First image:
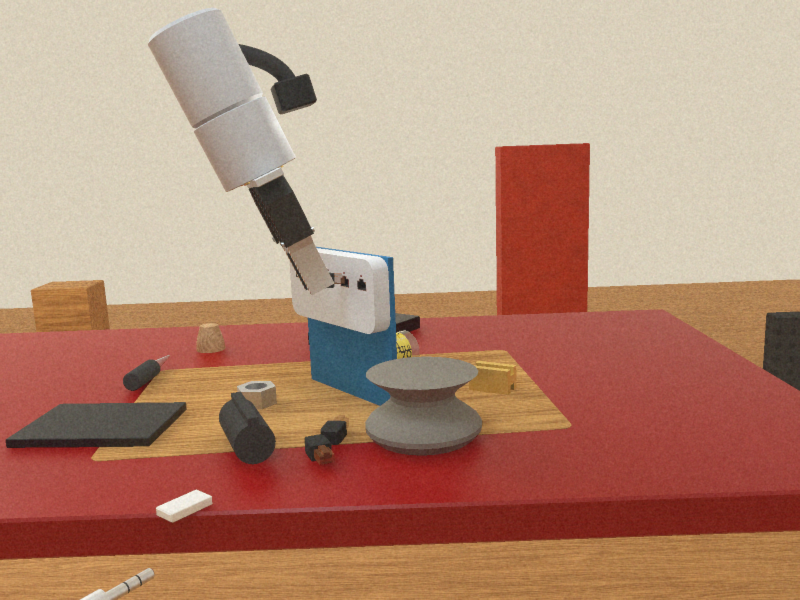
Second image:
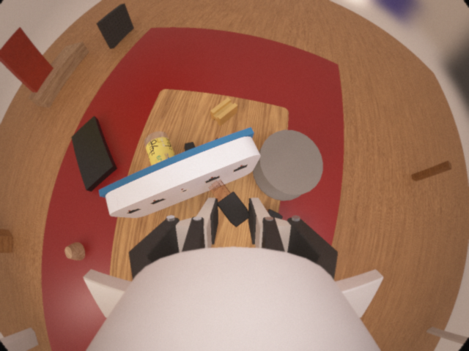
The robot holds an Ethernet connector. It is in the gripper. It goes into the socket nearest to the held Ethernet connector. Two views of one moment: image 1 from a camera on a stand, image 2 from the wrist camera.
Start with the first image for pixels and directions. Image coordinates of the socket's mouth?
(344, 282)
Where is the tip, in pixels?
(339, 279)
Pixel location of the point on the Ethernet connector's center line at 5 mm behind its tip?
(335, 279)
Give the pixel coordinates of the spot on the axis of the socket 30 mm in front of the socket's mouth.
(316, 287)
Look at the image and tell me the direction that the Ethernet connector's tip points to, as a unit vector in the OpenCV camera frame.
[0.61, -0.06, 0.79]
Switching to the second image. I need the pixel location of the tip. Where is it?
(214, 184)
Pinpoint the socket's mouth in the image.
(212, 179)
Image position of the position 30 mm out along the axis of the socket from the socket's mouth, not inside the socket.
(226, 212)
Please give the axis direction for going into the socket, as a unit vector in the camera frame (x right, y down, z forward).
[-0.39, -0.89, 0.22]
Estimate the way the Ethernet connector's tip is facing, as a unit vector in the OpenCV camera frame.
[-0.59, -0.74, 0.30]
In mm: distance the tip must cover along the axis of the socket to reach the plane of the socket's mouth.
5.2 mm
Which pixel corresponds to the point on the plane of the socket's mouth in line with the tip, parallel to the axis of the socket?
(212, 178)
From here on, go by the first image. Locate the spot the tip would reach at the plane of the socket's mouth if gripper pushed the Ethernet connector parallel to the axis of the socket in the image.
(344, 278)
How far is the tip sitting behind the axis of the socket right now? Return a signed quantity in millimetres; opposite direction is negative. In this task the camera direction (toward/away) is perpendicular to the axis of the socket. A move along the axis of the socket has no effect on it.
-0.9
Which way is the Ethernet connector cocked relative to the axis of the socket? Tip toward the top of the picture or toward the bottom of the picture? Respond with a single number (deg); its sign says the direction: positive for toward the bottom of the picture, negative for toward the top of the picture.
4
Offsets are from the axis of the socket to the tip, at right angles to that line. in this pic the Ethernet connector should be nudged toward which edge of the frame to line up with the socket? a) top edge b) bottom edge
b
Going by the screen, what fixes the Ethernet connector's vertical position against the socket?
Bring it lower
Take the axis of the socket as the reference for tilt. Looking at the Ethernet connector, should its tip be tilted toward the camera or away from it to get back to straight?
toward
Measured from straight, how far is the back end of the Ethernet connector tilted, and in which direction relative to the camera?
15°, toward the camera
